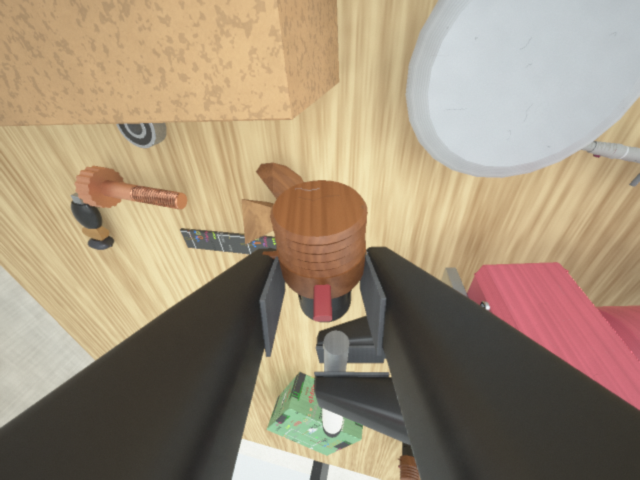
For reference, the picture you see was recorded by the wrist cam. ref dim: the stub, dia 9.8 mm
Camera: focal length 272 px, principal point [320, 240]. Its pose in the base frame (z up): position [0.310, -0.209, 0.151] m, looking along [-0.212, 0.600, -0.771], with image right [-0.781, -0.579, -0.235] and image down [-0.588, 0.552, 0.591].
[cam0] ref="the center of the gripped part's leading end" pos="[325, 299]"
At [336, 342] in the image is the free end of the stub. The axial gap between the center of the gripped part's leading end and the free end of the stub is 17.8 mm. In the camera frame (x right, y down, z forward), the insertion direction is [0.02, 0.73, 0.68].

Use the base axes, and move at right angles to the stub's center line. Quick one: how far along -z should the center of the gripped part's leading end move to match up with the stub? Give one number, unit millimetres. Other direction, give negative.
-6

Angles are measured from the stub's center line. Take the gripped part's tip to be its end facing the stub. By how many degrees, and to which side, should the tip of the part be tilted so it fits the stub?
2° to the left

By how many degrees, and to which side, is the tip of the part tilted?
2° to the right

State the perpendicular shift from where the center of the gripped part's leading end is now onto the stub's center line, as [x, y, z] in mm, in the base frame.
[-5.0, -2.9, 6.3]

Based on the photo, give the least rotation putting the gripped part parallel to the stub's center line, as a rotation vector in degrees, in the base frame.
[2, 1, -2]

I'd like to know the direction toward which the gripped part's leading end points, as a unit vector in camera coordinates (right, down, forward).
[0.05, 0.71, 0.70]

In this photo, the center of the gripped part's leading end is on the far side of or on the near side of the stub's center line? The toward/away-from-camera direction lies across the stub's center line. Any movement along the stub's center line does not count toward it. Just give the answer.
Far side

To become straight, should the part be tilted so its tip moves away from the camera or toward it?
It should be tilted so its tip moves toward the camera.

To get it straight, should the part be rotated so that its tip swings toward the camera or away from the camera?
Toward the camera

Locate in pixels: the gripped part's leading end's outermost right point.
[351, 299]

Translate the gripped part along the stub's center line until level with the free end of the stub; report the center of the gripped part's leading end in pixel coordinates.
[325, 324]

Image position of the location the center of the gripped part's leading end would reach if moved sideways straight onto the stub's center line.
[337, 317]

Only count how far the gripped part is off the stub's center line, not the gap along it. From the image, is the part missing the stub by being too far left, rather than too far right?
Yes

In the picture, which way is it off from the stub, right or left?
left

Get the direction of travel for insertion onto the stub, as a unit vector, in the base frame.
[-0.59, 0.80, -0.10]
